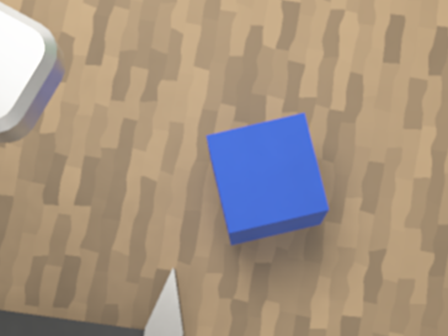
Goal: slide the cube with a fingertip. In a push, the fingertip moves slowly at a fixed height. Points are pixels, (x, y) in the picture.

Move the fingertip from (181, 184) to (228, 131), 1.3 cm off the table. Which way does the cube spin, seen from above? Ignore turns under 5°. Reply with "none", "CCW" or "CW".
CW
